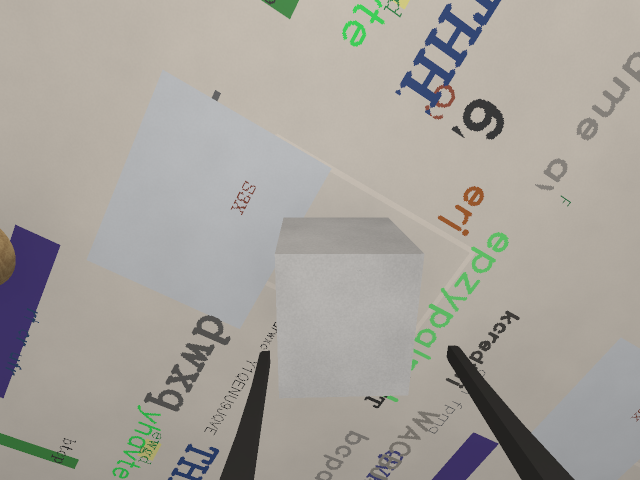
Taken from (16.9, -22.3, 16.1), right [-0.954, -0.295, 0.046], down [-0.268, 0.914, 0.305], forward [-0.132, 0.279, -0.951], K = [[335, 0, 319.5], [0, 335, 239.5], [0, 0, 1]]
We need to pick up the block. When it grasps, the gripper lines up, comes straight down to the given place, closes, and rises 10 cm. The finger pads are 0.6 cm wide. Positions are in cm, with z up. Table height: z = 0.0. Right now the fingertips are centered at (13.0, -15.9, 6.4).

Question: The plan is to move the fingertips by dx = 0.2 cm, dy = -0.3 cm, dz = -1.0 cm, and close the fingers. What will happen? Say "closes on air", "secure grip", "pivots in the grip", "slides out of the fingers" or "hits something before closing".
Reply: closes on air
